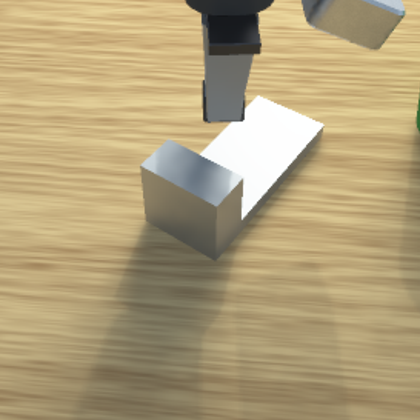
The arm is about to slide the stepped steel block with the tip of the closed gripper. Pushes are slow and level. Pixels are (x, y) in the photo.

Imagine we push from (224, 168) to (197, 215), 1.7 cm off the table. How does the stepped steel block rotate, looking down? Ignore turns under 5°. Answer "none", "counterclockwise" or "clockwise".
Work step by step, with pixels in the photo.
In the photo, it goes mostly down.
The center of mass is at (221, 179).
The push's line passes through the center of mass.
Pushing down, through the center of mass, slides it with almost no turn.
Answer: none
